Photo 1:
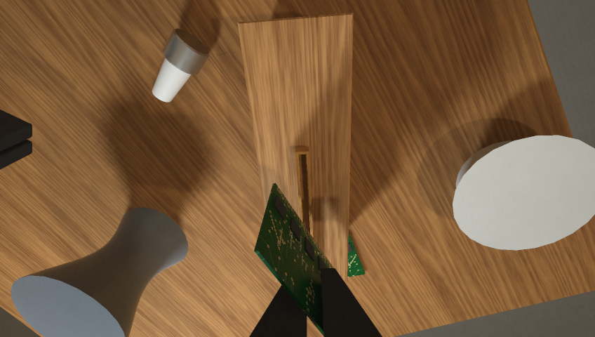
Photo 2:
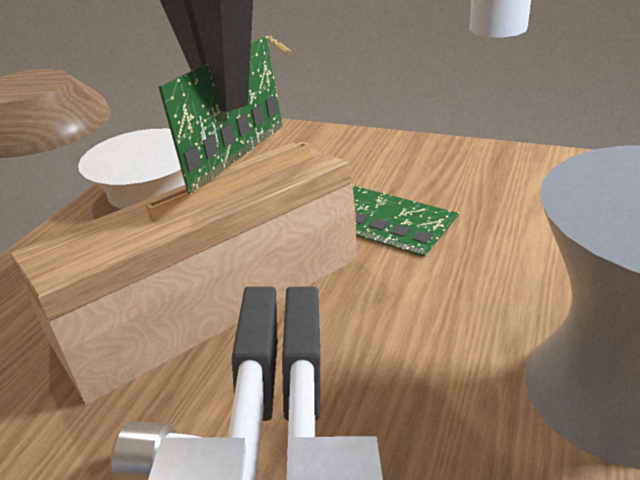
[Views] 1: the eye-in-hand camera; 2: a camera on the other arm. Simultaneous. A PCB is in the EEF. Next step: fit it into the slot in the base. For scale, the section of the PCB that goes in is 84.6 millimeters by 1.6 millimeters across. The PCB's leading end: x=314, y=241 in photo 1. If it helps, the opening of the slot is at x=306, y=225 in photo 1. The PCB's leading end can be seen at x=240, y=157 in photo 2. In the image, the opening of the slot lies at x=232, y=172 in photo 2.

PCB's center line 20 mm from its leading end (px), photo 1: x=314, y=268
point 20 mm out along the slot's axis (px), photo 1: x=306, y=250
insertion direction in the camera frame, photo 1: [0.04, -0.41, 0.91]
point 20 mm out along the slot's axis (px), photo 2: x=223, y=133
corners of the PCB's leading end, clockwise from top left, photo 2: x=190, y=192, x=278, y=128, x=281, y=128, x=193, y=192
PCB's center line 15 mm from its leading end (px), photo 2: x=233, y=128
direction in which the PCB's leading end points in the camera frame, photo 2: [0.14, 0.86, 0.49]
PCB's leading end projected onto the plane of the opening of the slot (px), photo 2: x=241, y=165
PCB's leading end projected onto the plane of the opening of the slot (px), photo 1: x=313, y=236

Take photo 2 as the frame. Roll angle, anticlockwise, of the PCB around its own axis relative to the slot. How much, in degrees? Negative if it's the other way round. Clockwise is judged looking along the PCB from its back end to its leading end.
26.5

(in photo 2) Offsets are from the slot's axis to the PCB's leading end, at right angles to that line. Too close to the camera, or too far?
Too far.

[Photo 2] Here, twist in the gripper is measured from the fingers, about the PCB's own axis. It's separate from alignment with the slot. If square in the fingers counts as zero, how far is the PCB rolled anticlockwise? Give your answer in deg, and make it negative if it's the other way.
26.5
